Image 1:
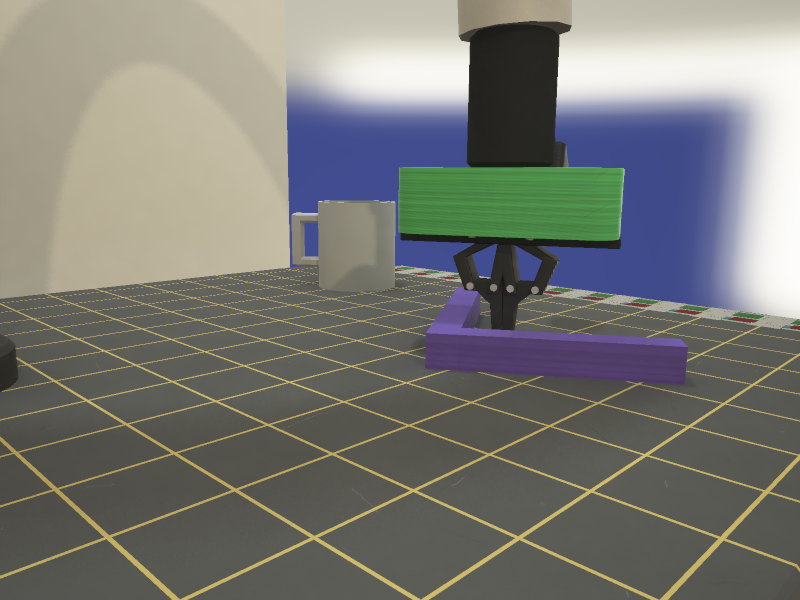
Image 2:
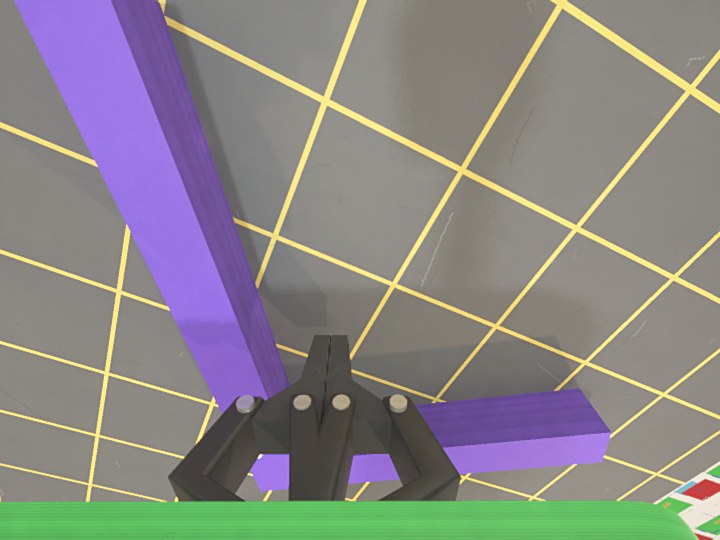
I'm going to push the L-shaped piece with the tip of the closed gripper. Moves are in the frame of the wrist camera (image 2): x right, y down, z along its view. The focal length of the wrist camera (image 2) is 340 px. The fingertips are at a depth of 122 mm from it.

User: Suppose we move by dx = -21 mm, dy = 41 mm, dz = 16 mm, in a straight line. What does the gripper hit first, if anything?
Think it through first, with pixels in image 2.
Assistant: Path of the gripper's tip: (331, 350) to (283, 441)
Height above the table: 8 mm to 13 mm
After 28 mm, a finger hits the L-shaped piece at (283, 439).
Answer: The L-shaped piece
